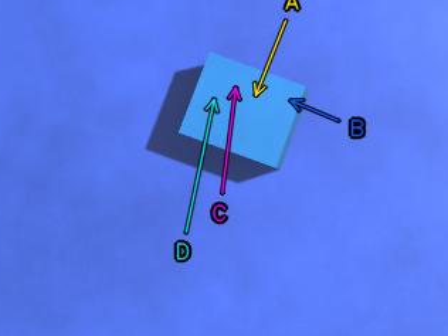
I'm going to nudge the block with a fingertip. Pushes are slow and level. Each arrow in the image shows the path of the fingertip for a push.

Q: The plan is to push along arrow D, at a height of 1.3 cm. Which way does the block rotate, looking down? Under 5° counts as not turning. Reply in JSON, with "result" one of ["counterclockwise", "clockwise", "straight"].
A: {"result": "clockwise"}
